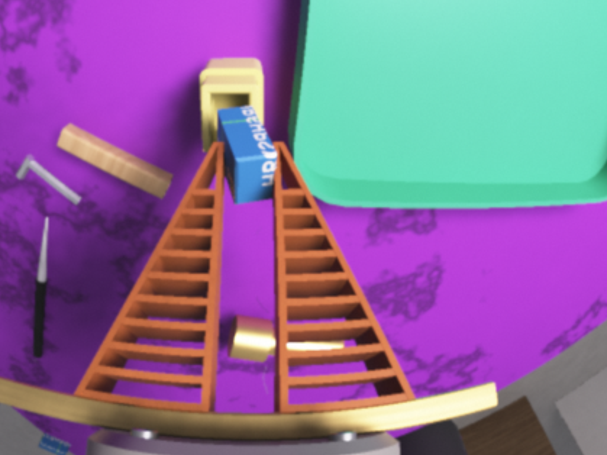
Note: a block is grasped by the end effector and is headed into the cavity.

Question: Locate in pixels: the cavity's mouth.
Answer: [229, 119]
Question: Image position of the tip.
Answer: [233, 128]
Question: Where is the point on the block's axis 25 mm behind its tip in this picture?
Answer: [254, 178]
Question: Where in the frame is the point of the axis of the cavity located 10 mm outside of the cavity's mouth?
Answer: [228, 130]
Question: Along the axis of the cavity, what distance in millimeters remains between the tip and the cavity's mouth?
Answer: 5.5 mm
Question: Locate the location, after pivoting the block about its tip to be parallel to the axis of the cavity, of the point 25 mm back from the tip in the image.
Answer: [230, 160]
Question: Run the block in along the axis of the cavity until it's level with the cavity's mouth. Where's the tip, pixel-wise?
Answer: [234, 122]
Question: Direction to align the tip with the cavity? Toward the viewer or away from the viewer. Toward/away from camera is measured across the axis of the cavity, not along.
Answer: Toward
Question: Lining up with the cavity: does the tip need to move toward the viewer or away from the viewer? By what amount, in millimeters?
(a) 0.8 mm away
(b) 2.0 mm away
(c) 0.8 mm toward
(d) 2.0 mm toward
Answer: c
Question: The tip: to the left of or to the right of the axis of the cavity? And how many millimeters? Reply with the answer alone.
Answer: Right, 1.6 mm
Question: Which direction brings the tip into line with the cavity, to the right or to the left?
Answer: Left
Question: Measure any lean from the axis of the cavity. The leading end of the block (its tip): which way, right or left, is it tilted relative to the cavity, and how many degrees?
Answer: Left, 15.7°
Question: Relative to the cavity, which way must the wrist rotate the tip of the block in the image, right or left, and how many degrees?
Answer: Right, 15.7 degrees
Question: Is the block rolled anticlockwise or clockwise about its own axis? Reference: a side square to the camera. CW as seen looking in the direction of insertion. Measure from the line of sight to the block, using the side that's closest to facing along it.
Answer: Clockwise
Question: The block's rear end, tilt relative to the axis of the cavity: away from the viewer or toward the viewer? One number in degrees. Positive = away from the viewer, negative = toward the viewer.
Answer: 11.6
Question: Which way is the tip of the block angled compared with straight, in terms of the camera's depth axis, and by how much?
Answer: Toward the camera, 11.6°
